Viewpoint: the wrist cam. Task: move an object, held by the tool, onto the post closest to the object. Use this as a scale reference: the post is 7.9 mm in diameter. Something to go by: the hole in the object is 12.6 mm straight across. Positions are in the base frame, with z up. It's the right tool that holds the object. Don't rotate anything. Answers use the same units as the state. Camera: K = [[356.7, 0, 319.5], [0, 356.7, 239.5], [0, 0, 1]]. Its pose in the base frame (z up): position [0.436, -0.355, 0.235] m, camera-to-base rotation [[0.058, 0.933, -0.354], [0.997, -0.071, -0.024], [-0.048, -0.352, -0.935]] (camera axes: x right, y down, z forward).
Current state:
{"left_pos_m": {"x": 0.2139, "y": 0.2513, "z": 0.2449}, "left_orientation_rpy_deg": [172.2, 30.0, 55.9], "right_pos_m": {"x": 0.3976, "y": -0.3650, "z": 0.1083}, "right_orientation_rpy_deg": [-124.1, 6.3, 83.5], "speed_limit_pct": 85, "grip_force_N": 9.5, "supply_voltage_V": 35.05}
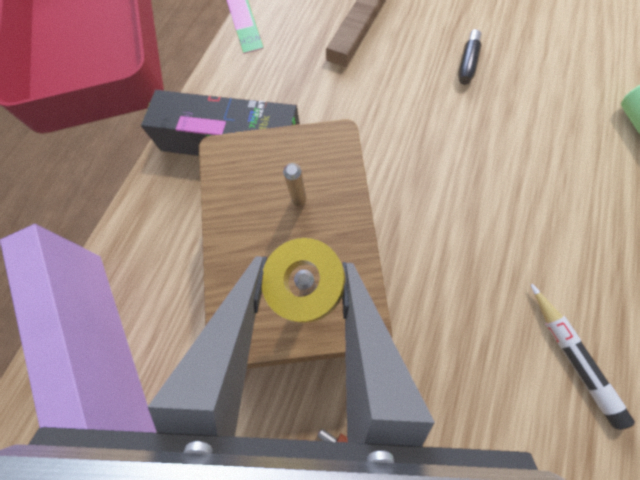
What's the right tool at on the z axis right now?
0.1083 m

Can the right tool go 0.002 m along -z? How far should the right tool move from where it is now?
{"x": 0.0000, "y": 0.0000, "z": -0.0020}
